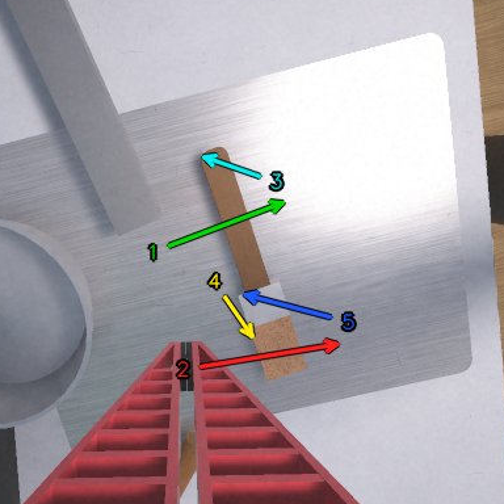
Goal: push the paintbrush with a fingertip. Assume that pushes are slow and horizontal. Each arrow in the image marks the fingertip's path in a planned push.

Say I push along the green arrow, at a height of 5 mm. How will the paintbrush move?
It slides, and turns clockwise by about 30° (seen from above).
